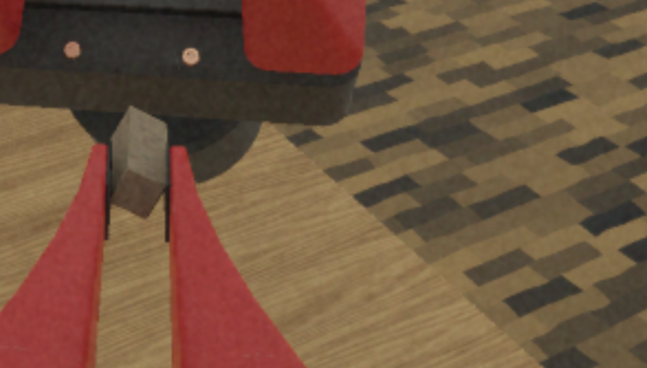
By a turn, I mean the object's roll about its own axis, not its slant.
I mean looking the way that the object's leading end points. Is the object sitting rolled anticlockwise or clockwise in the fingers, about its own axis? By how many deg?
27.0° clockwise
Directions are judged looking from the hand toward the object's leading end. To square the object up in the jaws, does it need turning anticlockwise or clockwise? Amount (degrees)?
27.0° anticlockwise
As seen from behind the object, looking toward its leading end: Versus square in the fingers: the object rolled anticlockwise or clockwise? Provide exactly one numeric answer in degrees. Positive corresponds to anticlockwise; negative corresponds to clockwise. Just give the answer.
-27.0
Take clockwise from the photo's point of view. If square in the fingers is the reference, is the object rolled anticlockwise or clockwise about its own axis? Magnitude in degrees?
27.0° clockwise
